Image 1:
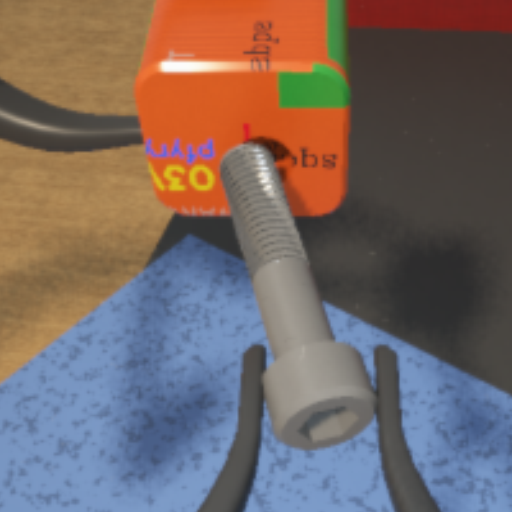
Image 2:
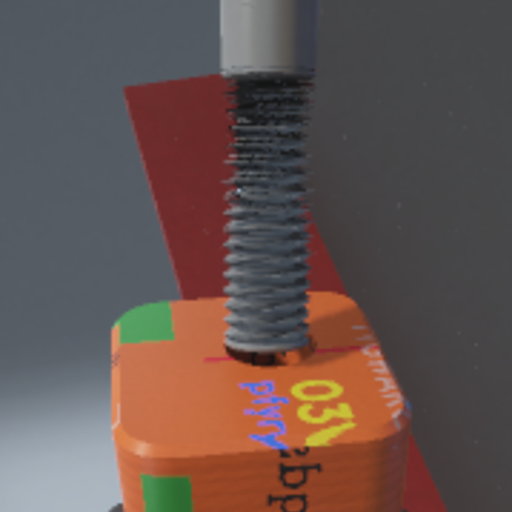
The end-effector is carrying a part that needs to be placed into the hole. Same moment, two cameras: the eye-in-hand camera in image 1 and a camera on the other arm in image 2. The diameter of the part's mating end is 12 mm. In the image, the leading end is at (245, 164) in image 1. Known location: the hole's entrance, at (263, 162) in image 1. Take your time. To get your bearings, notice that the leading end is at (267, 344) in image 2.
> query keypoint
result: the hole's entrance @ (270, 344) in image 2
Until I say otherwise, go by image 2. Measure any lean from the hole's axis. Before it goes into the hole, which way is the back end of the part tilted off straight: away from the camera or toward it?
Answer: The back end is tilted 15.6° away from the camera.
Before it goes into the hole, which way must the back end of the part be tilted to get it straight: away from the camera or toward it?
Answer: The back end must be tilted 15.6° toward the camera.
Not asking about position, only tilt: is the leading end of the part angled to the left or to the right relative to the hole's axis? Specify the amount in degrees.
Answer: 1.4° left
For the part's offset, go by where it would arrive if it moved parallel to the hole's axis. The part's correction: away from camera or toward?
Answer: Away from the camera.
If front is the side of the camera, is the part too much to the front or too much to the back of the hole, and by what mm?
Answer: Too much to the front, 3.7 mm.
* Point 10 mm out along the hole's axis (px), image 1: (261, 193)
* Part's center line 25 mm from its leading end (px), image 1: (273, 250)
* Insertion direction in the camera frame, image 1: [0.00, -0.81, 0.59]
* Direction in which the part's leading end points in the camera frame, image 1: [-0.26, -0.81, 0.52]
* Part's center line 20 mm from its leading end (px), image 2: (268, 186)
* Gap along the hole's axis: 1.9 mm
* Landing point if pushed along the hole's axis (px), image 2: (267, 357)
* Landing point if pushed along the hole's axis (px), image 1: (246, 158)
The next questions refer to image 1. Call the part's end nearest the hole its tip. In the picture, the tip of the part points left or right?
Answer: left
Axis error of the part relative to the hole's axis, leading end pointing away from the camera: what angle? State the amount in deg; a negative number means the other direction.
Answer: -1.5
